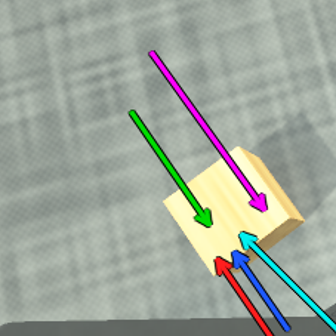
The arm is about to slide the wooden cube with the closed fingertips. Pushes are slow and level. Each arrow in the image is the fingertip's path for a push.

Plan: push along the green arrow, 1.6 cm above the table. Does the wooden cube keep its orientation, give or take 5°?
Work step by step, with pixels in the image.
The push goes from (131, 112) to (208, 224).
In the image, it goes mostly down.
The center of mass is at (238, 211).
The push's line passes left of the center of mass.
Pushing down, left of the center of mass, turns it counterclockwise.
Answer: No.
